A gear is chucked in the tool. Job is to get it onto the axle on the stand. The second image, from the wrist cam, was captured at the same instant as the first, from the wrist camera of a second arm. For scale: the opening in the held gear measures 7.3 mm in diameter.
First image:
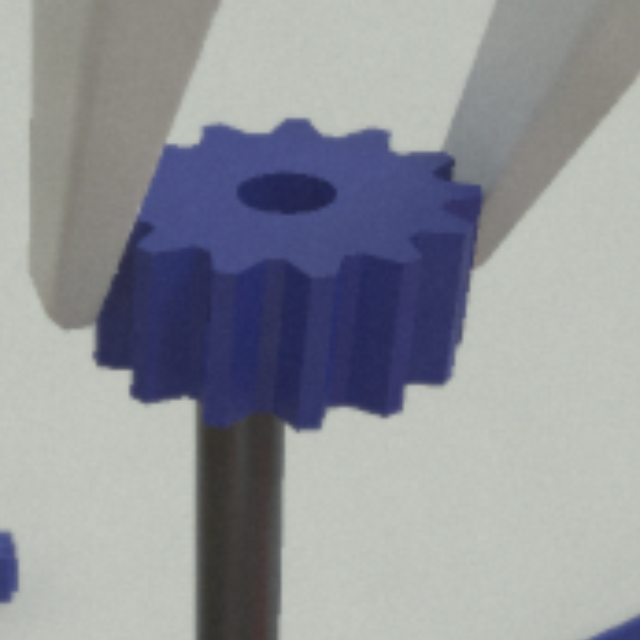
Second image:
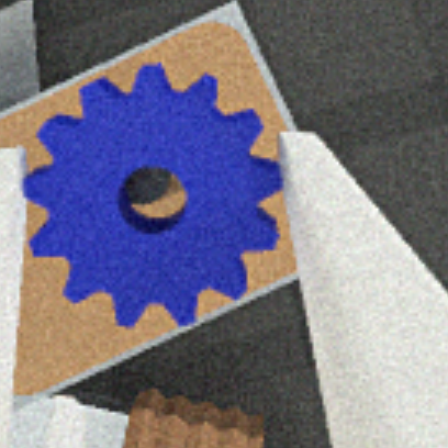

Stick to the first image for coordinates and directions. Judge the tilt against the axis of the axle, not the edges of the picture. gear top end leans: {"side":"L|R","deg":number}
{"side":"R","deg":3.2}

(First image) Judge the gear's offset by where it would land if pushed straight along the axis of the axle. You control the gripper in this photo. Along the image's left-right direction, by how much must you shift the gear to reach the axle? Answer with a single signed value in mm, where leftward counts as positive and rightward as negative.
+2.4 mm

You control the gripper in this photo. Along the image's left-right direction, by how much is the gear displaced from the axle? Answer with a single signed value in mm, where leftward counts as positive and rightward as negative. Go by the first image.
-2.4 mm

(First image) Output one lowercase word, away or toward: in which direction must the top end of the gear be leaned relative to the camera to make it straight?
away

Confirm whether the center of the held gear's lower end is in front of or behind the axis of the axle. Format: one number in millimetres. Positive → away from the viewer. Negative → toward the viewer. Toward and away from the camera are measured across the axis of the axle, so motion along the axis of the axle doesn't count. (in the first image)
-0.3

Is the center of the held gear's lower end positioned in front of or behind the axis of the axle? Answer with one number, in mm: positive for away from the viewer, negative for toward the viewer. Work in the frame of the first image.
-0.3
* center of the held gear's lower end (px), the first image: (273, 341)
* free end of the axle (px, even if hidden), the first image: (240, 361)
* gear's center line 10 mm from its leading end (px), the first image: (284, 217)
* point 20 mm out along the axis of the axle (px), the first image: (244, 97)
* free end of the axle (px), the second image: (140, 174)
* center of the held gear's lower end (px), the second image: (157, 186)
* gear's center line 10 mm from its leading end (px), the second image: (152, 197)
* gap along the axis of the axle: 1.7 mm
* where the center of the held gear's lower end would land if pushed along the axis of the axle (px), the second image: (158, 185)
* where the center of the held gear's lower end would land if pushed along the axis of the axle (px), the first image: (273, 362)
